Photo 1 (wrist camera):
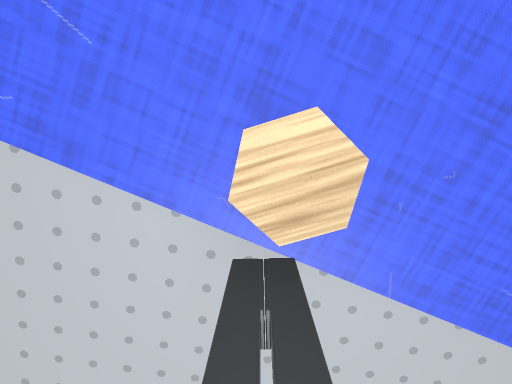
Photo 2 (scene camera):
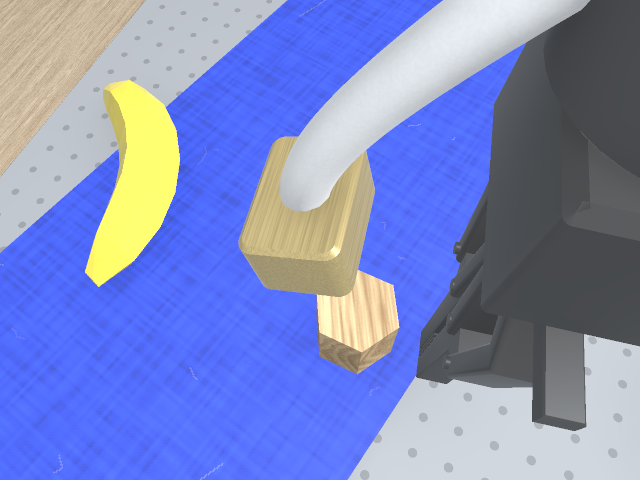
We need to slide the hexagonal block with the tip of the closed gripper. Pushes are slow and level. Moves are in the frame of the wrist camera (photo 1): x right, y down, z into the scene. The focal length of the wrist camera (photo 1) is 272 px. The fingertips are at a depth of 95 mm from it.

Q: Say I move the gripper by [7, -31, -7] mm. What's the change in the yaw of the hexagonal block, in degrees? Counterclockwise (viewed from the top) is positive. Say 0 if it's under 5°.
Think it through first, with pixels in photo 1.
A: The push goes from [263, 275] to [286, 187].
In photo 1, it goes mostly up.
The center of mass is at [290, 171].
The push's line passes through the center of mass.
Pushing up, through the center of mass, slides it with almost no turn.
Answer: 0

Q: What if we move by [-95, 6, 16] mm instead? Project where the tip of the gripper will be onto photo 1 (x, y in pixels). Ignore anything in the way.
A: [29, 277]

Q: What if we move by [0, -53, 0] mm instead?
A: [263, 123]

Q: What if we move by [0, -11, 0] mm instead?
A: [263, 243]
